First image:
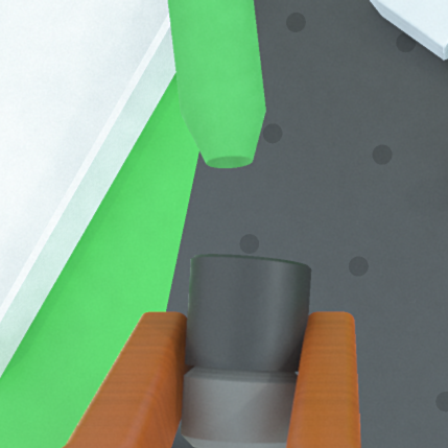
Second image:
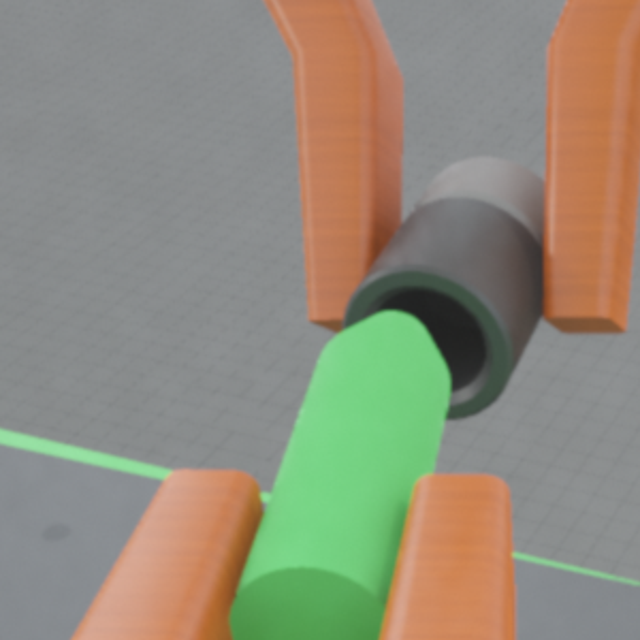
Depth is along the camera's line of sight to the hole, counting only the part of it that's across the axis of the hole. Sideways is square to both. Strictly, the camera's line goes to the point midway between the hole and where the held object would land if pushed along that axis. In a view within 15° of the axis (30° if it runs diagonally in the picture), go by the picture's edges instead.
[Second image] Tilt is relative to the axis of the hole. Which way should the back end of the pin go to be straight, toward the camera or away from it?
Away from the camera, by 6°.

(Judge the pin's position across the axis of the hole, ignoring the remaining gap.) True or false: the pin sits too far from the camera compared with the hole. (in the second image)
False

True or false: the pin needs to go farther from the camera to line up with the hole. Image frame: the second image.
True

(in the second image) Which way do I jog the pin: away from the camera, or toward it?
away

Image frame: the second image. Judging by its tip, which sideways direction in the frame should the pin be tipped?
Right

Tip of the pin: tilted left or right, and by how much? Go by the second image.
Left by 8°

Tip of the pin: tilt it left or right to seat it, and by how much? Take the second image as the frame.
Right by 8°
